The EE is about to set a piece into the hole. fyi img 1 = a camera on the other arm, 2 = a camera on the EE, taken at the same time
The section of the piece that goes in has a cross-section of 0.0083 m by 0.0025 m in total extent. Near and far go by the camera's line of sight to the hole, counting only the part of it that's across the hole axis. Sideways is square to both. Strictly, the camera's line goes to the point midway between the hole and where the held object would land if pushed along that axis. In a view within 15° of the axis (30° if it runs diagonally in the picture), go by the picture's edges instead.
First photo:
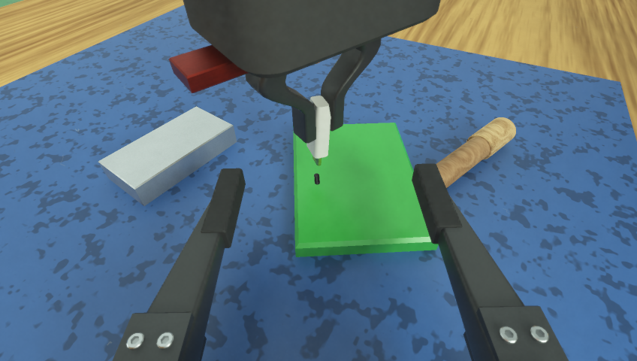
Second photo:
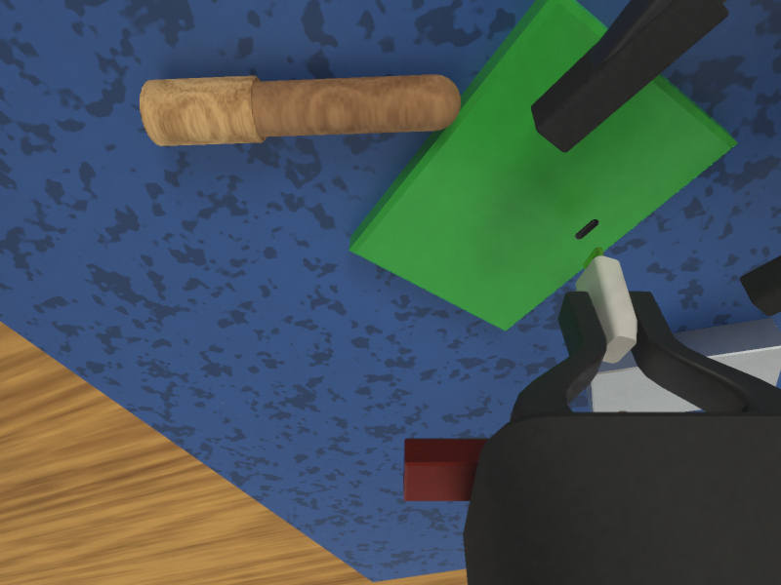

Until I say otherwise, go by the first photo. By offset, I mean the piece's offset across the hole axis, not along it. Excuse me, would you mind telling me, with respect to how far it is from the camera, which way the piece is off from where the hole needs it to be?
Too far from the camera
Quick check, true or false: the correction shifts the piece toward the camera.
True
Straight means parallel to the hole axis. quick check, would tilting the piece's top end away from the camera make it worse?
yes
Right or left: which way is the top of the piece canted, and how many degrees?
Right, 2 degrees
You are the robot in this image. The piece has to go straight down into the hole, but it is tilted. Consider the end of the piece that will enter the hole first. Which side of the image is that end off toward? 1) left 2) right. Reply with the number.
1
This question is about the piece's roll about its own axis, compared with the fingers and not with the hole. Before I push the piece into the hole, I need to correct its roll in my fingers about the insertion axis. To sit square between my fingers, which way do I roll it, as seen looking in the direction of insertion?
Counterclockwise
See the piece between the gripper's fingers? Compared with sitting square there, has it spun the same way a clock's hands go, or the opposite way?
It has spun the same way as a clock's hands, by 15°.
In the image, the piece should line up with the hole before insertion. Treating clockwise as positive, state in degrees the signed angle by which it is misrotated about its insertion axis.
-18°
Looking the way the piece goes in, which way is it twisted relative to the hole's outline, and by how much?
Counterclockwise, 18°
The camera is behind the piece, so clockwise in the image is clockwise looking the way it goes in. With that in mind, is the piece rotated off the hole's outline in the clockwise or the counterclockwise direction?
It's rotated off in the counterclockwise direction.
